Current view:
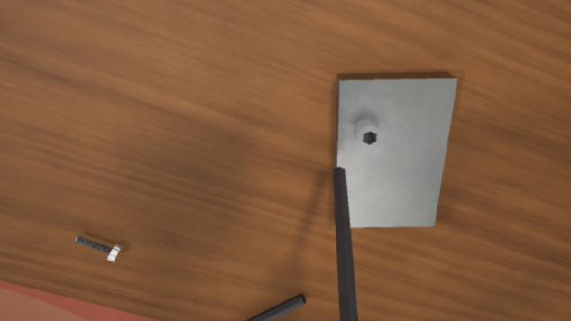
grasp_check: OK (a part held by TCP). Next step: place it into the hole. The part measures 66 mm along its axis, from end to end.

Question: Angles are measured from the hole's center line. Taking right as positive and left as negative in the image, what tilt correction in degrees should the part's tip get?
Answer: -8°
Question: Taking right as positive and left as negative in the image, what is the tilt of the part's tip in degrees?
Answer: 8°
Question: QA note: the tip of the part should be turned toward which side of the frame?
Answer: Left
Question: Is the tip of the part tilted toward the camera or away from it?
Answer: toward
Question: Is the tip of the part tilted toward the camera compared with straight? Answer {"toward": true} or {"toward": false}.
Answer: {"toward": true}
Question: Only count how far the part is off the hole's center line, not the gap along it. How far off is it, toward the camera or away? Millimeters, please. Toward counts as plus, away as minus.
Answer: -7.9 mm
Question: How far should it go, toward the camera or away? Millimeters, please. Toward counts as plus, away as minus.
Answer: +7.9 mm
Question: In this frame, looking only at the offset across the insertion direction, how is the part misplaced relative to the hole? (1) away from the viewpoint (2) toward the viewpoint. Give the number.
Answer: 1
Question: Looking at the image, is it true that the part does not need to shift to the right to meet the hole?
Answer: No
